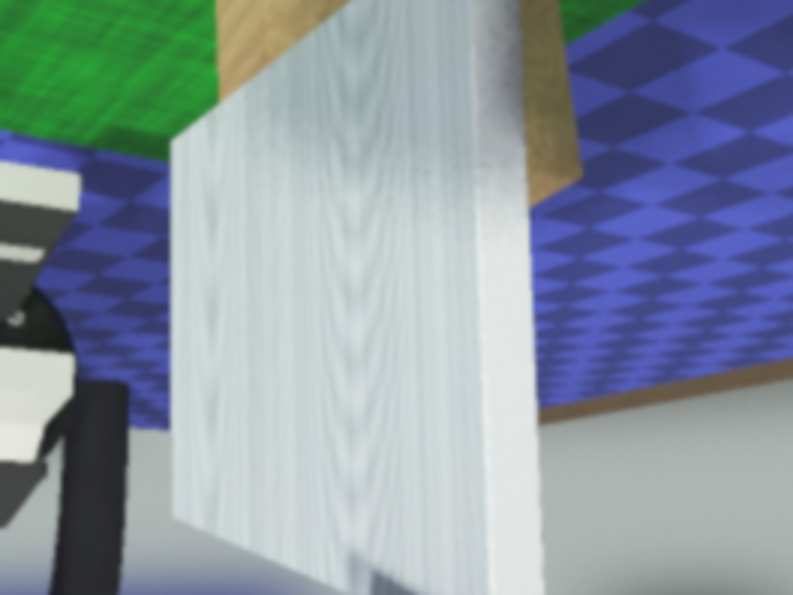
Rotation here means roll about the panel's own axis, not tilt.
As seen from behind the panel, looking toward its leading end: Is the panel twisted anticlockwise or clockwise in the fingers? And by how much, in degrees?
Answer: 0.1° clockwise
